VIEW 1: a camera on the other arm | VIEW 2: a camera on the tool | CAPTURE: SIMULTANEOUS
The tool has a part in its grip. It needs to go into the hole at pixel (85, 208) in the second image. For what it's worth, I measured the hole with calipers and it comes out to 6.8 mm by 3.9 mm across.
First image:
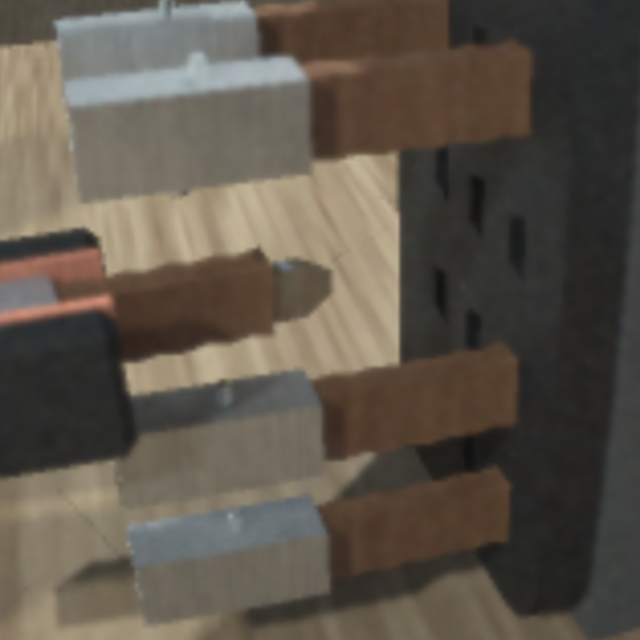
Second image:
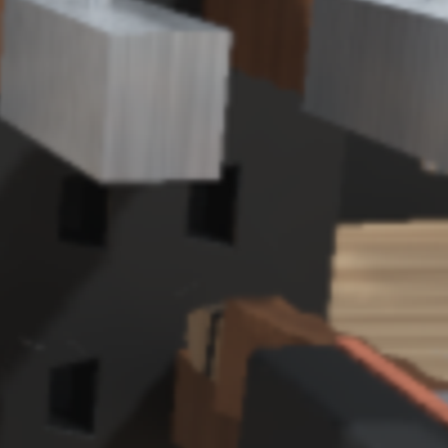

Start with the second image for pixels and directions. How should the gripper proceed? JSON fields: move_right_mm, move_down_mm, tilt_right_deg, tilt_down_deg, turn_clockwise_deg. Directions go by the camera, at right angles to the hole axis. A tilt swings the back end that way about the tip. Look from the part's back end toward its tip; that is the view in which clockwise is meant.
{"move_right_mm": -2.7, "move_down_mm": -4.7, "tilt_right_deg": -6, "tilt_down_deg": 1, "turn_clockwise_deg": -3}

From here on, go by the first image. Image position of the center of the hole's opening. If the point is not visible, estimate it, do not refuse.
(476, 203)

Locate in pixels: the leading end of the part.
(330, 278)

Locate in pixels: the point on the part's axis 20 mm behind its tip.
(137, 315)

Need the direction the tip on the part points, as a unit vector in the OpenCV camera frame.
[0.92, -0.14, 0.37]

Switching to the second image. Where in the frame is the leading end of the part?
(196, 326)

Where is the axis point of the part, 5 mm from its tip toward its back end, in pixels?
(232, 346)

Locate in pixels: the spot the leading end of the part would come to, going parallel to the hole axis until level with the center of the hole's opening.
(113, 263)

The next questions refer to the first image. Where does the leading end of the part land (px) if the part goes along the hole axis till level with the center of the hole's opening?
(484, 253)

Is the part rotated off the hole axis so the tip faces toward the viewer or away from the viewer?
Away

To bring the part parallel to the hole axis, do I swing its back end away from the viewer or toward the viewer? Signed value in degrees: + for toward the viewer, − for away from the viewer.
-6

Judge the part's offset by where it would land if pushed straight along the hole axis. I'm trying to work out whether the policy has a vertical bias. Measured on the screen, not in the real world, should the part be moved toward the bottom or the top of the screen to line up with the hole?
Top

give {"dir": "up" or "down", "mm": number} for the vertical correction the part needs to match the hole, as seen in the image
{"dir": "up", "mm": 5.4}
